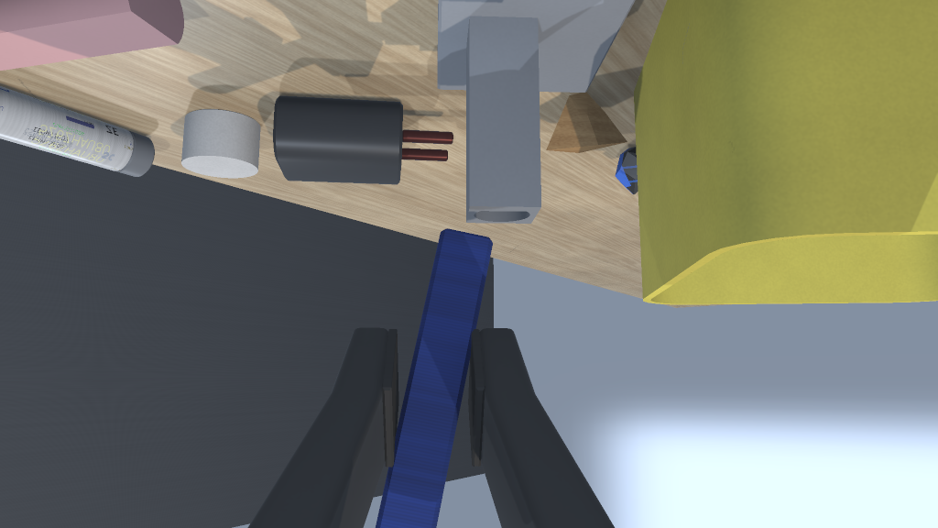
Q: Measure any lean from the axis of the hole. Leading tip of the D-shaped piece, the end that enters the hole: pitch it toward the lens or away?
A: Toward the lens
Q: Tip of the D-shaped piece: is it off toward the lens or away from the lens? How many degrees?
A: Away from the lens, 5°
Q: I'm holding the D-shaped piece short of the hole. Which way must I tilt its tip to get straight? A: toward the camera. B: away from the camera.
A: A
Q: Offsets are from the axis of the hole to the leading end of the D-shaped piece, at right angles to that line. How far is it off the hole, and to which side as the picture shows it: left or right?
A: 7.8 mm to the left
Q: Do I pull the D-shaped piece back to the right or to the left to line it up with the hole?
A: right
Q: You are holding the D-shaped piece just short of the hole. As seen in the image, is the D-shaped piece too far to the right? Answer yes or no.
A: No
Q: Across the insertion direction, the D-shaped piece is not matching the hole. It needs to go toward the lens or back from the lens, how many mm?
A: Back from the lens, 3.5 mm.
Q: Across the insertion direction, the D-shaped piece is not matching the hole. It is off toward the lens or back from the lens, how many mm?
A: Toward the lens, 3.5 mm.
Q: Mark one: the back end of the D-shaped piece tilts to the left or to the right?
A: left
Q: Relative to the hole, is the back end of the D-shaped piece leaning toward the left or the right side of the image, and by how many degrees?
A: Toward the left side, 11 degrees
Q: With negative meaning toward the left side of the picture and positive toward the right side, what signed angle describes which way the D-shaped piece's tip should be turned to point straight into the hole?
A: -11°
